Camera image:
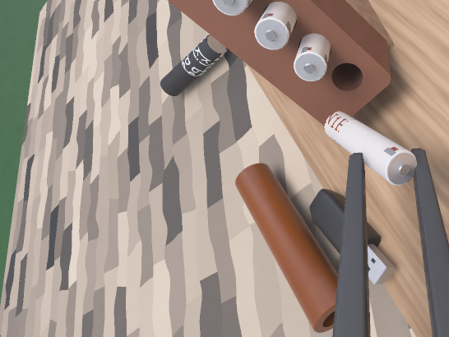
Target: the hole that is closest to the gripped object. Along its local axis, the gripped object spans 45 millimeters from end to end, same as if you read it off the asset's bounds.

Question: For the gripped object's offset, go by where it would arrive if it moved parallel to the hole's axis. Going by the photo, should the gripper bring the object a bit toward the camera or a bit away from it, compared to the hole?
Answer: A bit toward the camera, 16.2 mm.
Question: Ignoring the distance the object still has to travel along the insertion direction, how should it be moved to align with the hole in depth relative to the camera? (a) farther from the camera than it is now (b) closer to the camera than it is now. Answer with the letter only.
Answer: b
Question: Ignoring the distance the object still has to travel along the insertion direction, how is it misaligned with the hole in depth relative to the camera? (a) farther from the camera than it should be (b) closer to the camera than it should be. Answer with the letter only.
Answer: a
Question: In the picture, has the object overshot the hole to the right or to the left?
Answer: It has overshot to the left.
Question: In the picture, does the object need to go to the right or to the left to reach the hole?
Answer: It needs to go to the right.
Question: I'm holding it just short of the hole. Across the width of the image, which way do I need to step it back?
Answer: To the right.
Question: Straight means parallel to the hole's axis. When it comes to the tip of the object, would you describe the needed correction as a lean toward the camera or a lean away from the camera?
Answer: Toward
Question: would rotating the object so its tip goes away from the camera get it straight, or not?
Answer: no
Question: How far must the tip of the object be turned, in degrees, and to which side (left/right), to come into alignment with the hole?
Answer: 26 degrees, right
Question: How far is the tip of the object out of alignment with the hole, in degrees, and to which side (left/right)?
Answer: 26 degrees, left
